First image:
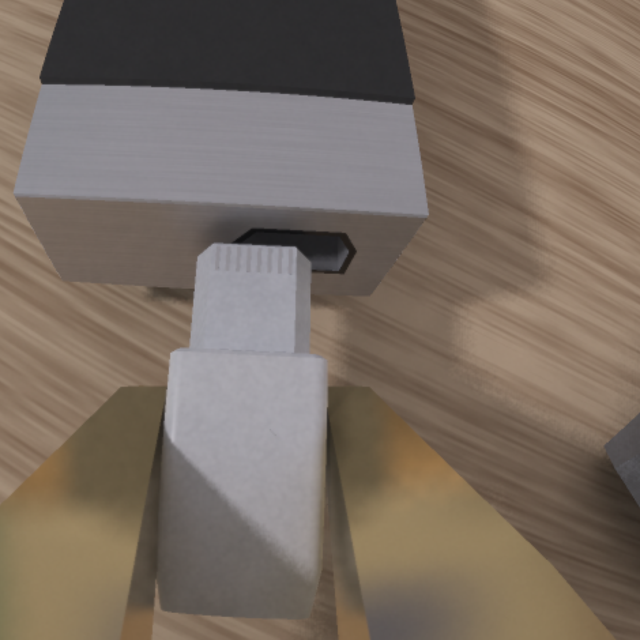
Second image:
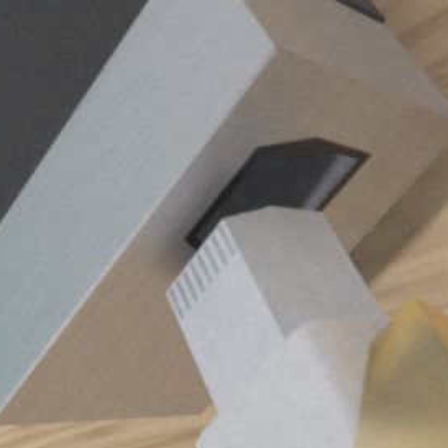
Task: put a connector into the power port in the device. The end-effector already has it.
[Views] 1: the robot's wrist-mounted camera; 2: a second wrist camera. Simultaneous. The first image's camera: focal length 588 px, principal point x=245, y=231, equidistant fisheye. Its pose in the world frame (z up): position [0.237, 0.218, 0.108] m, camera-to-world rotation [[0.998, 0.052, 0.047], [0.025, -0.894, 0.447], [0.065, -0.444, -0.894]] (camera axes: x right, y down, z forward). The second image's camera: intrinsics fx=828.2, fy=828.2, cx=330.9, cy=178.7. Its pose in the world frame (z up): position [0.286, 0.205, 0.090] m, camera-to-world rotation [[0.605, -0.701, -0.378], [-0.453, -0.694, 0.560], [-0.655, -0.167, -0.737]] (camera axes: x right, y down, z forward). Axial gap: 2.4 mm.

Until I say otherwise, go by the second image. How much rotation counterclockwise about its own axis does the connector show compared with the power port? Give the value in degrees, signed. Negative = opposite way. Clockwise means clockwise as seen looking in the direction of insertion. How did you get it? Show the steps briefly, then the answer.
Across its tip, its midline runs from x=199, y=305 to x=280, y=205
Matched to the power port, that would run from x=195, y=305 to x=283, y=205
So it's rolled about 4° counterclockwise
Final answer: 4

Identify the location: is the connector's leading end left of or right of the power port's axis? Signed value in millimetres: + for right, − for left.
-5.6

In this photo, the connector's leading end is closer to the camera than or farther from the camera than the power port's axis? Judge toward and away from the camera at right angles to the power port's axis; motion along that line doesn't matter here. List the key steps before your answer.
The second image: tip at x=238, y=257, power port at x=272, y=205
The first image: tip at x=254, y=261, power port at x=292, y=252
Let g be the gap along the axis, d the offset away from the second image's camera, and s the offset to the right in the second image
s ≈ -5.6 mm
In the second image it looks 2.9 mm out along the axis: 0.82 g + 0.57 d + 0.02 s = 2.9
In the first image it looks -5.4 mm across the axis (right is positive): -0.68 d + 0.73 s = -5.4
Solving: g = 2.3 mm, d = 1.9 mm
Final answer: Farther

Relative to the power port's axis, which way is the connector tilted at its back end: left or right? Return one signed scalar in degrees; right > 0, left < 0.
-1
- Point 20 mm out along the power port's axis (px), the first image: x=292, y=388
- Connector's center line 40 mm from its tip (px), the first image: x=238, y=555
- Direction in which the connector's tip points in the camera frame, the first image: [0.05, -0.90, 0.43]
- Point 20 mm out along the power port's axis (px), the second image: x=364, y=364
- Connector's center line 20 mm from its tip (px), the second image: x=325, y=428
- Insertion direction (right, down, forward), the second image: [-0.45, -0.69, 0.56]
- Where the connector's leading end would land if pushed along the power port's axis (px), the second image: x=229, y=240
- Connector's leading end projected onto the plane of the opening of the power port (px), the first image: x=254, y=245

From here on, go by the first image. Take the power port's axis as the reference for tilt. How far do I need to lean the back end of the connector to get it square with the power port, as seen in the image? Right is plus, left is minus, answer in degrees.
2°
